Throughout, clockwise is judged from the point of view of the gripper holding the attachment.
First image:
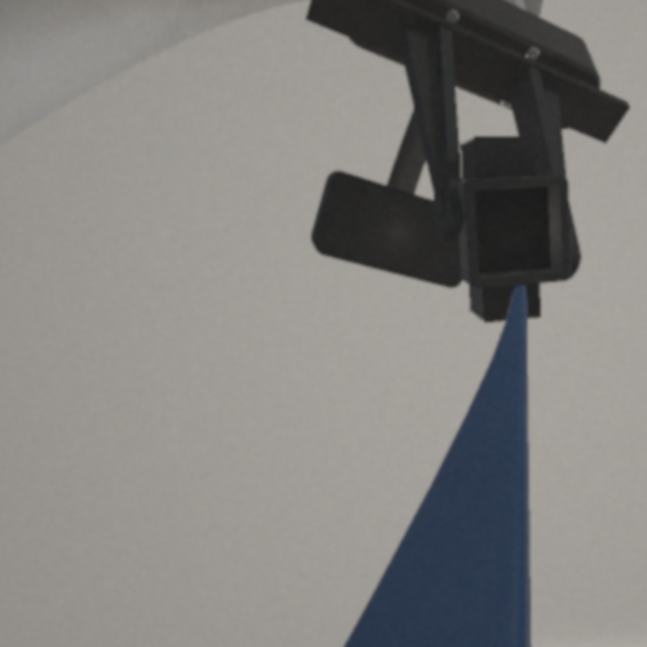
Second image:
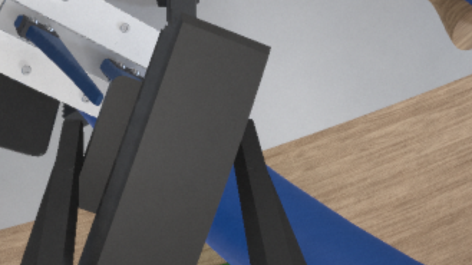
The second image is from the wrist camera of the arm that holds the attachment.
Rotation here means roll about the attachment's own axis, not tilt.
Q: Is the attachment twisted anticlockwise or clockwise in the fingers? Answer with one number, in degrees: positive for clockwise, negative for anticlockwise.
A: 20
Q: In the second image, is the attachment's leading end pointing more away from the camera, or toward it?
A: away
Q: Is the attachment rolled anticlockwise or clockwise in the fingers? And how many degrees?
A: 20° clockwise
